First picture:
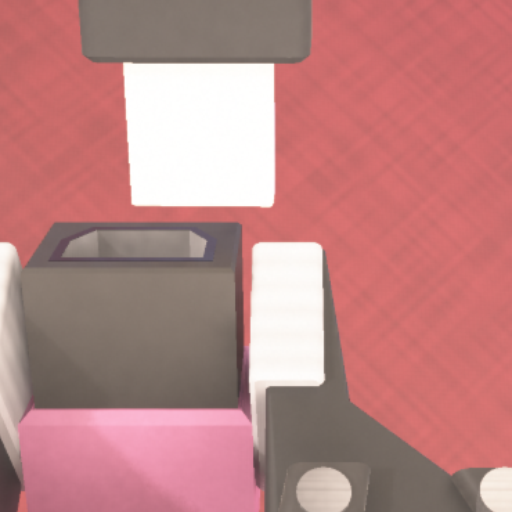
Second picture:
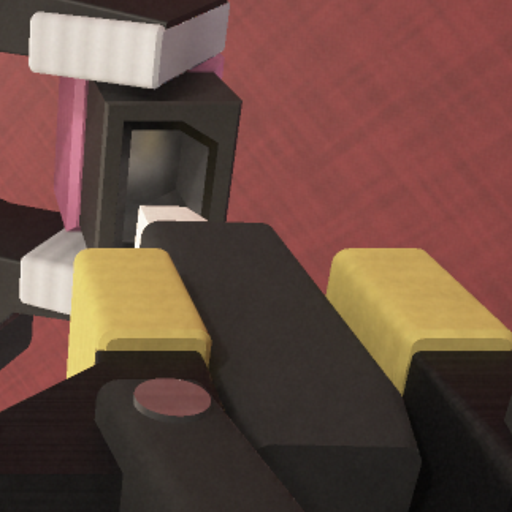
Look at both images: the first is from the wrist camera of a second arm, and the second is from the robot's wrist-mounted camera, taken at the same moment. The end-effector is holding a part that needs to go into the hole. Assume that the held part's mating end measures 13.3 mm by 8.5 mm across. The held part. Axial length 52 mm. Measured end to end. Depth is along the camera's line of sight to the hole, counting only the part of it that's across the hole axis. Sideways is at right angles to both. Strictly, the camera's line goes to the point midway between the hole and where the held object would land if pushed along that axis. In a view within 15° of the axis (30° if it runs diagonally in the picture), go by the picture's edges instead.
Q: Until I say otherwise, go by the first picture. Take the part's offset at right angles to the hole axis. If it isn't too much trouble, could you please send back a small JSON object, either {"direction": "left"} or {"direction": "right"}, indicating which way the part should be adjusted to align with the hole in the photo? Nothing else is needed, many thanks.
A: {"direction": "left"}

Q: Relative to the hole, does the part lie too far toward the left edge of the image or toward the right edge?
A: It lies too far toward the right edge.
